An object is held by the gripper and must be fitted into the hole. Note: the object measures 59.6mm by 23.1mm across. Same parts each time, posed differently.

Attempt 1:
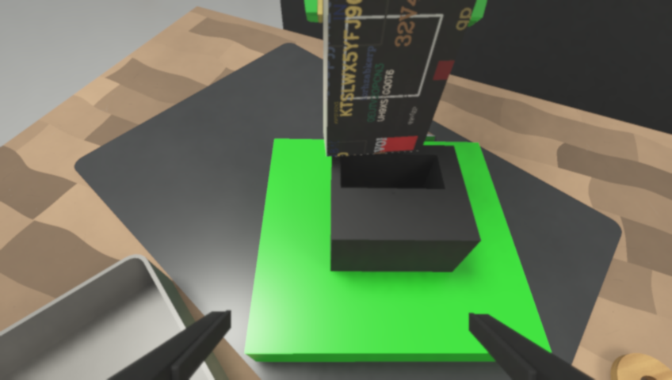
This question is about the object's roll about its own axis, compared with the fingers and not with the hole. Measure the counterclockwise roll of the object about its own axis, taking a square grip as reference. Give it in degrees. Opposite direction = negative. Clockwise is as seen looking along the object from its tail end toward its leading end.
5.9
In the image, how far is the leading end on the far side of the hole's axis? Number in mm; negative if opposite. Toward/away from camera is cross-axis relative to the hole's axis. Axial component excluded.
14
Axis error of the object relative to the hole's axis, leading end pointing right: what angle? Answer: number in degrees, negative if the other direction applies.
0.1
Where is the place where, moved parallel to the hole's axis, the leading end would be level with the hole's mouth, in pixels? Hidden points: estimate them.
(369, 149)
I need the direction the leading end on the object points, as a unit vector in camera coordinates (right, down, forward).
[-0.03, 0.57, 0.82]
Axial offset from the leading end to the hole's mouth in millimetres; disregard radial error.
7 mm

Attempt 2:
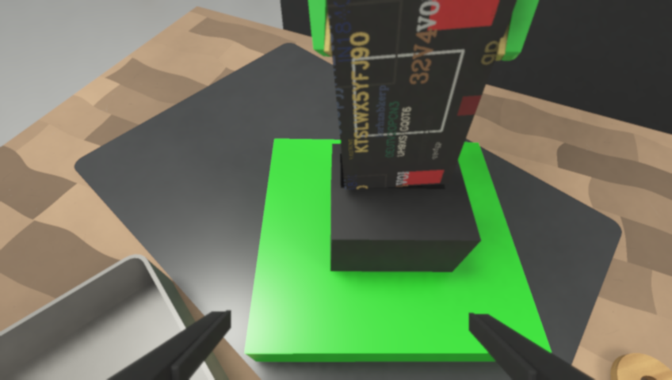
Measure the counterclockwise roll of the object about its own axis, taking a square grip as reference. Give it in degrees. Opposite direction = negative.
17.9
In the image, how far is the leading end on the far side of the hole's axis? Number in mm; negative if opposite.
-7
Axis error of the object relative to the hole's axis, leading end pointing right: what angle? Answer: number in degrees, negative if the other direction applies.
5.8
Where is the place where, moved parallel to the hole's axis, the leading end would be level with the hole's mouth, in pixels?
(391, 179)
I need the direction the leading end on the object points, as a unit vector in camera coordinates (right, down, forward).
[0.08, 0.56, 0.82]
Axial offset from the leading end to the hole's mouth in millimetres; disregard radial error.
8 mm

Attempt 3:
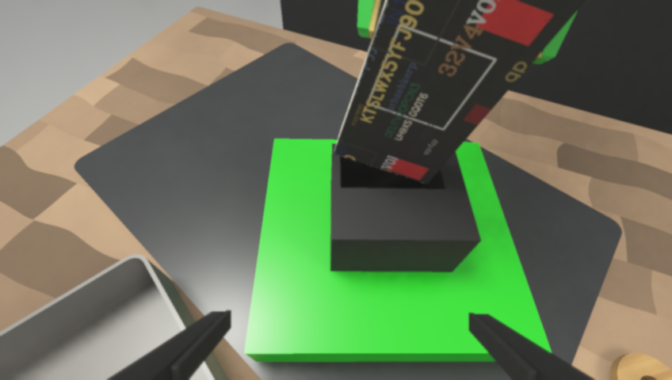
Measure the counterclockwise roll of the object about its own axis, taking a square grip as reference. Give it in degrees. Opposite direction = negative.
0.0
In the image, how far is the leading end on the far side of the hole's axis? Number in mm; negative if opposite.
4
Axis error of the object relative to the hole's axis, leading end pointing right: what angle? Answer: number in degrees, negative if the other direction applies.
-11.3
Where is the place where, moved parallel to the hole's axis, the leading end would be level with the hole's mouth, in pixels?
(381, 163)
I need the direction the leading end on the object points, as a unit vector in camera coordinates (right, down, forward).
[-0.22, 0.51, 0.83]
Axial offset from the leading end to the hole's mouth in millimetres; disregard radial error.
7 mm

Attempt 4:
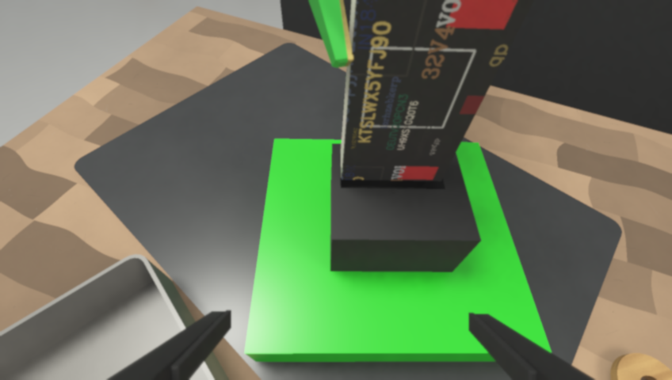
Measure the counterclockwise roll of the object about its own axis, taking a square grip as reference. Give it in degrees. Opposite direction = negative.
-13.8
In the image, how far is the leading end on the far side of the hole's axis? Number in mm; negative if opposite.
-1
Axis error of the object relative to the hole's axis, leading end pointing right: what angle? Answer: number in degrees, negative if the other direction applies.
-0.2
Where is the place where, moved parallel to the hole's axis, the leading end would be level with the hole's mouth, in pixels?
(387, 171)
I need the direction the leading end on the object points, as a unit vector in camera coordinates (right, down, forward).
[-0.04, 0.57, 0.82]
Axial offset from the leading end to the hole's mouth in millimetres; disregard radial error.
5 mm

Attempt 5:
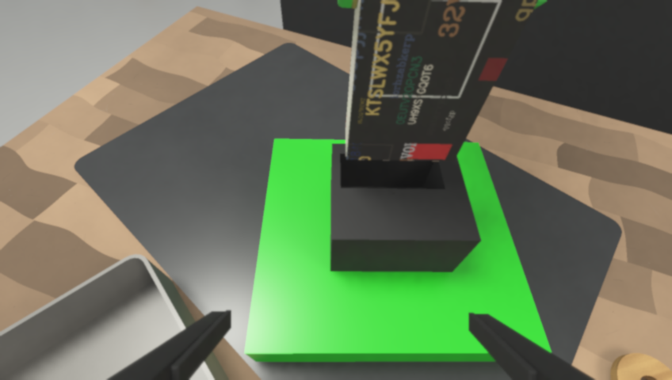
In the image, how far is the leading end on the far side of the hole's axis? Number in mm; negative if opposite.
0
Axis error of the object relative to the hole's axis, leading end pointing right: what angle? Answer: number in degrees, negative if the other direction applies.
0.0
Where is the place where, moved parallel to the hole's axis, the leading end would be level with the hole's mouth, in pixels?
(390, 170)
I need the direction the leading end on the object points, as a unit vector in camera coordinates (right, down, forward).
[-0.03, 0.57, 0.82]
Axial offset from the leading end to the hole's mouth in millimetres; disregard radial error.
23 mm

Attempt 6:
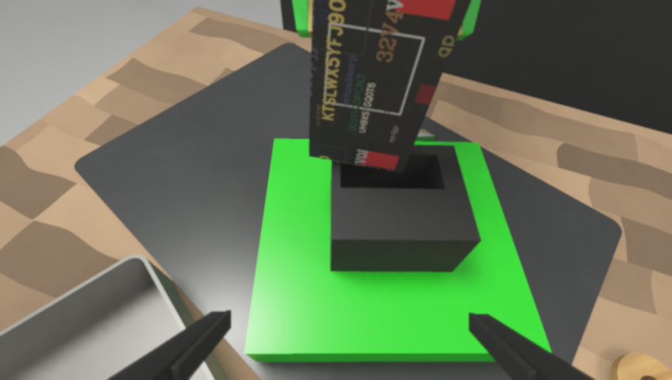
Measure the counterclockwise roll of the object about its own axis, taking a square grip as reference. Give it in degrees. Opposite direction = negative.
-8.8
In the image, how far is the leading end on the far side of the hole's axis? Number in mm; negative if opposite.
8
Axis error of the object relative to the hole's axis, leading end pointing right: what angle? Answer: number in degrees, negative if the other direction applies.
-2.6
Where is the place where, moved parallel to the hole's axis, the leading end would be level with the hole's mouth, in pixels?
(357, 154)
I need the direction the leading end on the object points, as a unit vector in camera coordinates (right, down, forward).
[-0.09, 0.59, 0.80]
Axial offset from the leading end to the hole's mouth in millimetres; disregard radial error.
2 mm

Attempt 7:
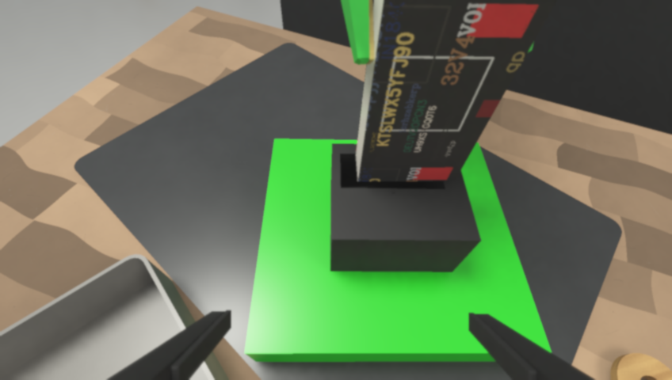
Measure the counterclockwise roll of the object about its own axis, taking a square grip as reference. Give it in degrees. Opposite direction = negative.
-5.6
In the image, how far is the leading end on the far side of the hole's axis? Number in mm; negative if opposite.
5
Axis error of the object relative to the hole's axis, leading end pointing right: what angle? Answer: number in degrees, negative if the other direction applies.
0.2
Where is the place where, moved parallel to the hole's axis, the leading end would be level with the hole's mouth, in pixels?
(403, 168)
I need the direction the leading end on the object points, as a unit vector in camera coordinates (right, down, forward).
[-0.03, 0.56, 0.83]
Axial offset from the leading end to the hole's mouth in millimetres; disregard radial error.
0 mm

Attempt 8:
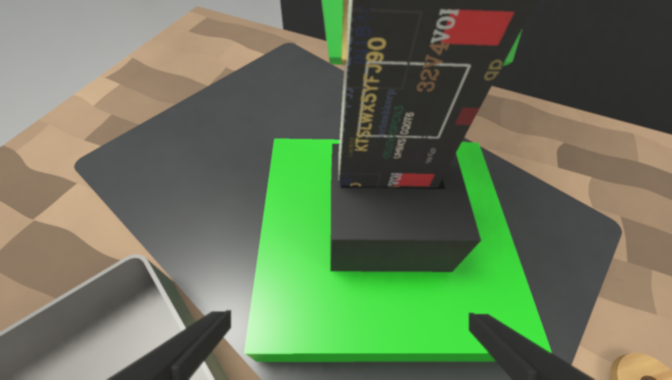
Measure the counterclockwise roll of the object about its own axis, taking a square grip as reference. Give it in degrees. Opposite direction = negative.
-0.6
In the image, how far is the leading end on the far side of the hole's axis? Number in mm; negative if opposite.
-3
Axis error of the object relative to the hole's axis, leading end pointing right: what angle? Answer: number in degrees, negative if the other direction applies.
-0.4
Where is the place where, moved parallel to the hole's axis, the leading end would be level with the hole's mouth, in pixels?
(386, 173)
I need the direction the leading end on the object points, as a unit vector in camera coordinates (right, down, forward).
[-0.03, 0.55, 0.83]
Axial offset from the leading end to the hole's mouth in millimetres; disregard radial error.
1 mm
